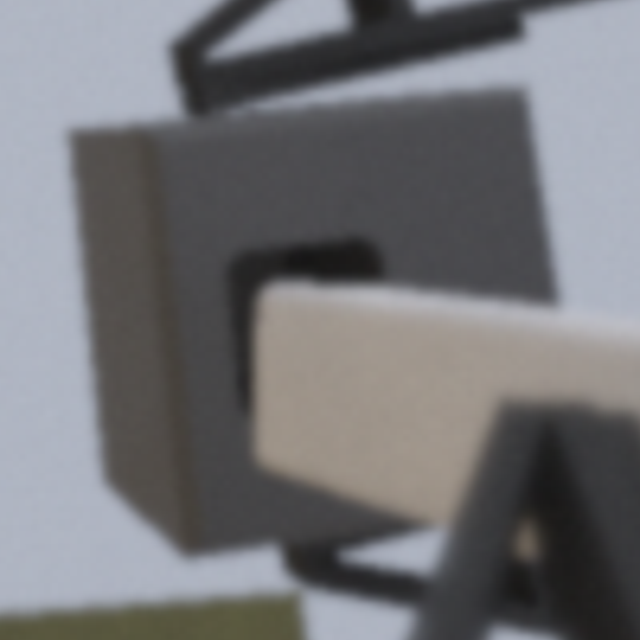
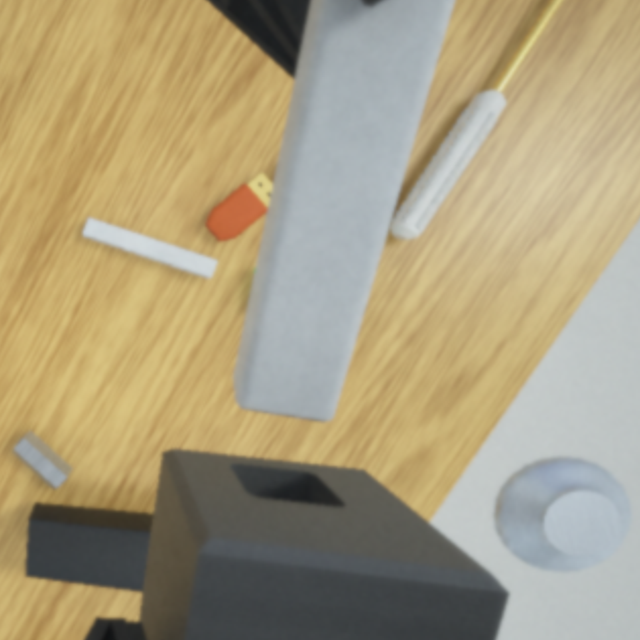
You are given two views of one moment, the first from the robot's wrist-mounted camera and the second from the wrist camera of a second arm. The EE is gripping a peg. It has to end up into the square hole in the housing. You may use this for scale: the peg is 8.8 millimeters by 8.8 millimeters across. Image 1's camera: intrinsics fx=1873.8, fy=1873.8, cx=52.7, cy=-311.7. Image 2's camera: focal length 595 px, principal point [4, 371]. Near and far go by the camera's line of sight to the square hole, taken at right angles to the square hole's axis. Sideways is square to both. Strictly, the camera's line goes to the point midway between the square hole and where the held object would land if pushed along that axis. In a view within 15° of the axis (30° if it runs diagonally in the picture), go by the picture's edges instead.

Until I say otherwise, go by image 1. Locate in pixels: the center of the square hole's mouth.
[312, 329]

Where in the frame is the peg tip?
[331, 377]

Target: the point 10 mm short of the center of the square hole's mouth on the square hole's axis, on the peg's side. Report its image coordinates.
[368, 347]

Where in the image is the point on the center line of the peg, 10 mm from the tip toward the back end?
[433, 399]

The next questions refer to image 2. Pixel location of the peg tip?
[278, 398]

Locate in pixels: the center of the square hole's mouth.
[283, 483]

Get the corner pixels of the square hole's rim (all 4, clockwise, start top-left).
[227, 462], [314, 472], [350, 508], [249, 496]

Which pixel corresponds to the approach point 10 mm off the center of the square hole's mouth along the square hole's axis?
[301, 389]

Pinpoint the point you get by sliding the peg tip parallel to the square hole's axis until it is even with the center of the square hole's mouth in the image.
[264, 475]

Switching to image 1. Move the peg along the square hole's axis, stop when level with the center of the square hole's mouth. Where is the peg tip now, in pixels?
[286, 359]

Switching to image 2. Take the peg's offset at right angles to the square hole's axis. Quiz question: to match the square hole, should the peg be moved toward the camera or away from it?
Toward it

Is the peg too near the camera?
No

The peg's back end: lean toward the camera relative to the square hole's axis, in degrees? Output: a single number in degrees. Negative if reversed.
10

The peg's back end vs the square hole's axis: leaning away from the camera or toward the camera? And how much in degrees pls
toward, 10 deg

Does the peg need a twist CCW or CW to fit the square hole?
It needs a 9° twist CCW.

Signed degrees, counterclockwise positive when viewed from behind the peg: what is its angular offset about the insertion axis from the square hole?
-9

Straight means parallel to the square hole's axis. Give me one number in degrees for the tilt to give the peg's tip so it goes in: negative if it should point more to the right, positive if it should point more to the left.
-3°

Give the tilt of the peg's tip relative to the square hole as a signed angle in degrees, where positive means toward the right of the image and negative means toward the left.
-3°
